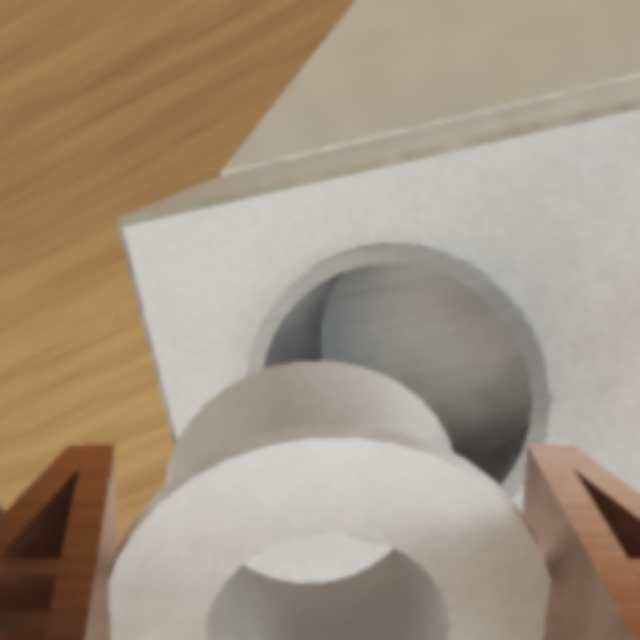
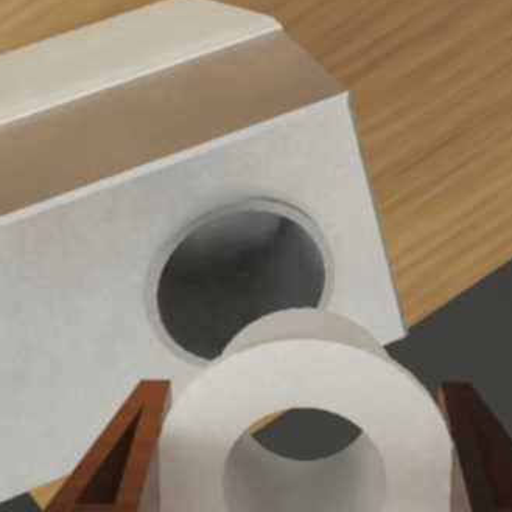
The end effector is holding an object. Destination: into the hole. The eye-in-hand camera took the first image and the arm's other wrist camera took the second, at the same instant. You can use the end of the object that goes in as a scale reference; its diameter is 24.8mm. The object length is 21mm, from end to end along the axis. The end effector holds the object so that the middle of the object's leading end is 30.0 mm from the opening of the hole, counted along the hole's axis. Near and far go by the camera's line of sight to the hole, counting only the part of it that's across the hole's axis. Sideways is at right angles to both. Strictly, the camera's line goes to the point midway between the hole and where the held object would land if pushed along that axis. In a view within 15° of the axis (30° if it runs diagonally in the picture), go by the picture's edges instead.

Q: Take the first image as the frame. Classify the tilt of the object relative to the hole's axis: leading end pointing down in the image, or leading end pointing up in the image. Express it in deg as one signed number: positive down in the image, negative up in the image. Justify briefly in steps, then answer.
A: Leading end at [311, 493]
20 mm back along its center line: [326, 628]
If it were straight, that would be at [244, 573]
The difference has a component of 52.4 px down in the image
At about 12.55 px/mm, that's 52.4 / 12.55 = 4.2 mm
Its back end leans asin(4.2 / 20) = 12° that way, so its leading end points up in the image
So: -12
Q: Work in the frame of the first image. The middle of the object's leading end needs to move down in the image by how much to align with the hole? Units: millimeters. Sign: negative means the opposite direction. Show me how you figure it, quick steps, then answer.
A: Leading end at [311, 493], hole at [392, 400]
Gap along the axis ≈ 30.0 mm
Pushed straight in, it lands at [383, 405]
Its miss has a component of 6.1 px down in the image
Scale that way ≈ 9.58 px/mm
Offset = 6.1 / 9.58 = 0.6 mm
So: -0.6
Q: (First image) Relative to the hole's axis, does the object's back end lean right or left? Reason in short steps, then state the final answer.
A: Leading end at [311, 493]
20 mm back along its center line: [326, 628]
If it were straight, that would be at [244, 573]
The difference has a component of 78.2 px right
At about 13.15 px/mm, that's 78.2 / 13.15 = 5.9 mm
Its back end leans asin(5.9 / 20) = 17° that way, so its leading end points left
So: right
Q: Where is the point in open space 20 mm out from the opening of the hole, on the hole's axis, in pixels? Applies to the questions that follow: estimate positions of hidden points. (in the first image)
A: [348, 454]
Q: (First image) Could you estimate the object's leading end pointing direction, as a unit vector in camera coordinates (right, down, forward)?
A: [0.00, -0.52, 0.86]
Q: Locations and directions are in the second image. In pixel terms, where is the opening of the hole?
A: [242, 288]
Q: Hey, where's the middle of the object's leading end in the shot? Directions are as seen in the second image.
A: [304, 397]
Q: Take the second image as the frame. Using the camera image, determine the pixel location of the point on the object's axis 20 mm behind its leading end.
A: [304, 477]
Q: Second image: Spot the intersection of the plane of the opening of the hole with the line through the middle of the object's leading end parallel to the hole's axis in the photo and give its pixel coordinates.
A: [248, 284]
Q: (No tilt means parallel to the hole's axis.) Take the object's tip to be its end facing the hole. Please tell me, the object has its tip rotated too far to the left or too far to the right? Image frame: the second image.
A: Too far to the right.
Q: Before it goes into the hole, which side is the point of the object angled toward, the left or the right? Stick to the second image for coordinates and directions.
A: It's angled toward the right.
